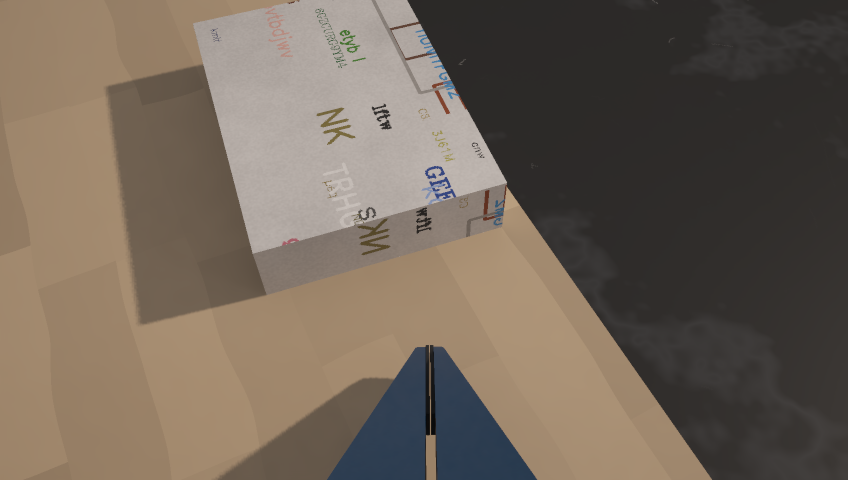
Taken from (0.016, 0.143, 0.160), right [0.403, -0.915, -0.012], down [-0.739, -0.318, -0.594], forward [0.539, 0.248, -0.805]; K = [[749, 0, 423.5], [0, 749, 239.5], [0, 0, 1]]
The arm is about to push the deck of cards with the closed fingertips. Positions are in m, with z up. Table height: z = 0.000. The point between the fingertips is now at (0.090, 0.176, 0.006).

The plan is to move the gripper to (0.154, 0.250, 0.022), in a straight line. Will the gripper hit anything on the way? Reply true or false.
true

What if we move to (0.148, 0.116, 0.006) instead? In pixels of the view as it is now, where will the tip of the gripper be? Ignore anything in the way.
(739, 249)

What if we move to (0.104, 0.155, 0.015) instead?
(539, 320)
